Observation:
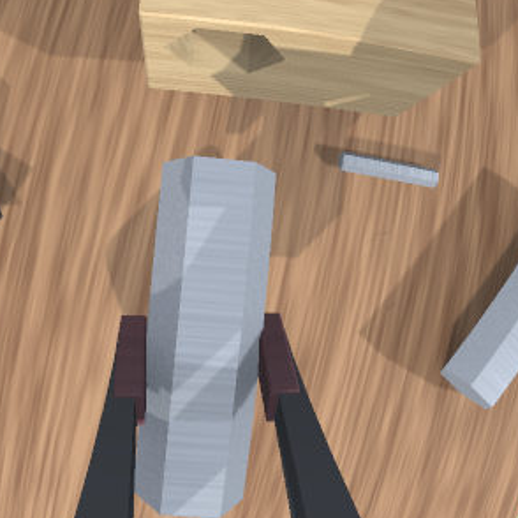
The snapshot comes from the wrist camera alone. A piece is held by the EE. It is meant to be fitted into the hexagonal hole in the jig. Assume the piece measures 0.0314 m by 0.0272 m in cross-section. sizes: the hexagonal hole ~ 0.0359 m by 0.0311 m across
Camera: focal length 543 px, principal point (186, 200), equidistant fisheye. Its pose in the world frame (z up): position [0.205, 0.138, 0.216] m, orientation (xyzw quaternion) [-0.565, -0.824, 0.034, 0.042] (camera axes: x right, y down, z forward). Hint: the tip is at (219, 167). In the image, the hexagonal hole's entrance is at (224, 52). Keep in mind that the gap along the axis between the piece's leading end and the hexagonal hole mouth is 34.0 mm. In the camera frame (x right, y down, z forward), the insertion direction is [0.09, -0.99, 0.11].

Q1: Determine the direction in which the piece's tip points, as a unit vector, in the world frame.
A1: [-0.96, -0.27, 0.00]
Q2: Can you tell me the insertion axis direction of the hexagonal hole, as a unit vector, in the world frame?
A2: [-0.96, -0.27, 0.00]
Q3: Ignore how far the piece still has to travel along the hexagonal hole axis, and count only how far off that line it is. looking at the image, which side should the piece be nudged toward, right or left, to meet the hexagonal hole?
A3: left
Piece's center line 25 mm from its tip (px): (212, 258)
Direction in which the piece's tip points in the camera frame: [0.09, -0.99, 0.10]
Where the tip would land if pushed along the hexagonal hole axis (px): (229, 52)
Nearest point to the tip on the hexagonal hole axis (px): (215, 167)
